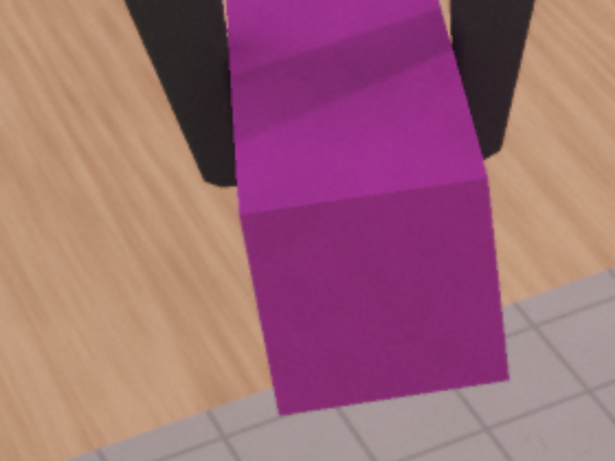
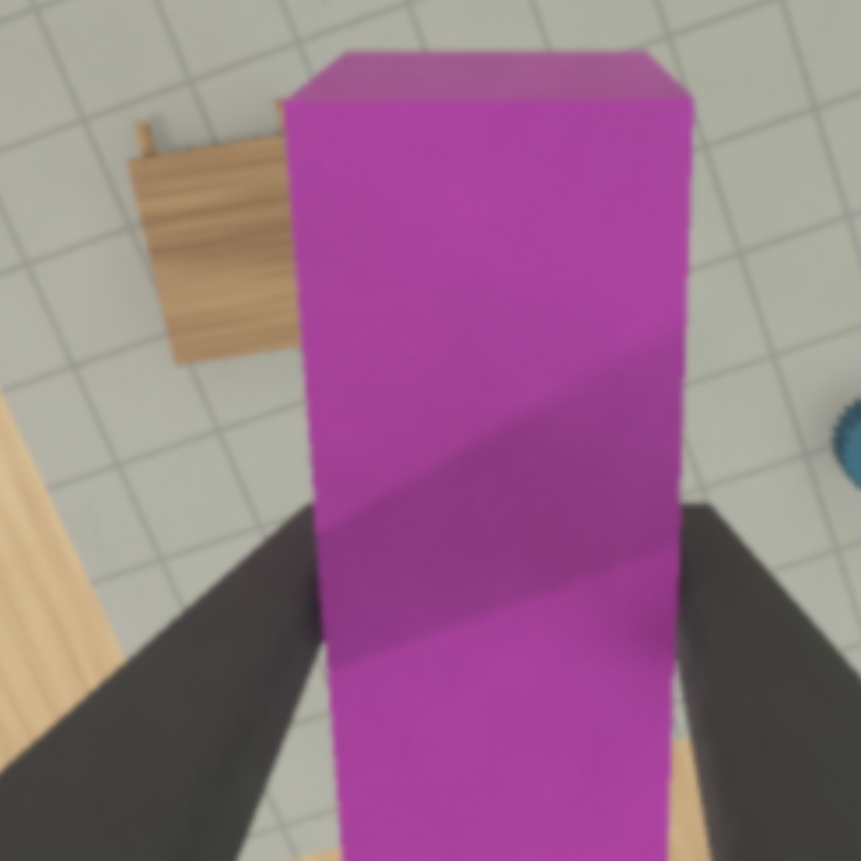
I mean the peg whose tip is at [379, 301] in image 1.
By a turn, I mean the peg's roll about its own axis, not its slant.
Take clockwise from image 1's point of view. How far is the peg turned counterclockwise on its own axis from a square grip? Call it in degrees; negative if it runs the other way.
2.7

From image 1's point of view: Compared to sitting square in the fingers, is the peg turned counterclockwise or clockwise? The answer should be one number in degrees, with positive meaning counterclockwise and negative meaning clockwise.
2.7
